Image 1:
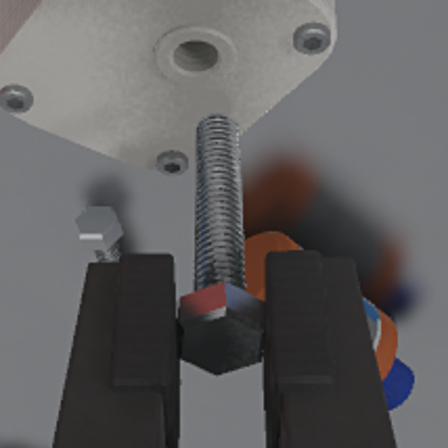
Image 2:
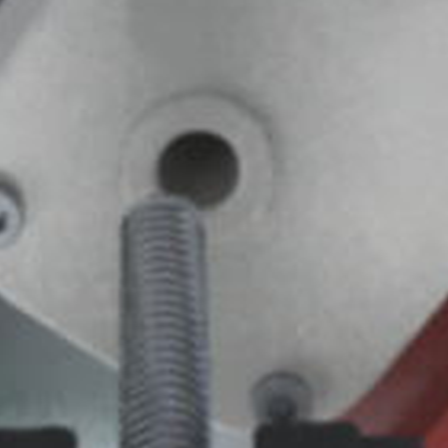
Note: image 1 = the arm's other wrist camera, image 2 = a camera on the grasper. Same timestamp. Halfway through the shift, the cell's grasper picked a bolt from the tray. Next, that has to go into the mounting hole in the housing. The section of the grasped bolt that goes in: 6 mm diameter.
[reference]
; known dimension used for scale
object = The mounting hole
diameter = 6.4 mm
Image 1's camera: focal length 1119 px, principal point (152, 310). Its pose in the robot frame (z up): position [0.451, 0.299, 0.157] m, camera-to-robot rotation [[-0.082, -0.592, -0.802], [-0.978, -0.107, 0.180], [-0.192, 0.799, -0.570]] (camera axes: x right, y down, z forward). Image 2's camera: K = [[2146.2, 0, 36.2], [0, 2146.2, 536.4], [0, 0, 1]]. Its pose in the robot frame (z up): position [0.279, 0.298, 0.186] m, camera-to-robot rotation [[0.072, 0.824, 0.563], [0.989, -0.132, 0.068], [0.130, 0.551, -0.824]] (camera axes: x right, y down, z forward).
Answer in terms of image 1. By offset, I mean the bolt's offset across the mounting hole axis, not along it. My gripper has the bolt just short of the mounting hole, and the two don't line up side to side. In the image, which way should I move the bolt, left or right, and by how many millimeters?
Left, 2.9 mm
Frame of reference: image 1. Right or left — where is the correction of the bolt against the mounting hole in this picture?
Left
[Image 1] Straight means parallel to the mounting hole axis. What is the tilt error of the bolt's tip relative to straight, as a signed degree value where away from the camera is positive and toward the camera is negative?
+17°
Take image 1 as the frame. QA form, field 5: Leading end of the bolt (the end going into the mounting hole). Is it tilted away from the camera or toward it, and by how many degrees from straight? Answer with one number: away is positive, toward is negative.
17°
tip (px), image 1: (217, 130)
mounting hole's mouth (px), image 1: (195, 59)
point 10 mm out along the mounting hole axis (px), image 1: (195, 116)
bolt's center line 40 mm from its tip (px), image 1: (220, 346)
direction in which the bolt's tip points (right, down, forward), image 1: [0.03, -0.70, 0.72]
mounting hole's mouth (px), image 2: (198, 172)
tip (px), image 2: (161, 226)
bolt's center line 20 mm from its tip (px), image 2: (164, 413)
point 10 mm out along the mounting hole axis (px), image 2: (202, 216)
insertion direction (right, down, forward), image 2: [0.04, -0.46, 0.89]
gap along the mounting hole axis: 12.3 mm
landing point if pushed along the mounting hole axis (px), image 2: (159, 172)
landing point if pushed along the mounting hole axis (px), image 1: (217, 59)
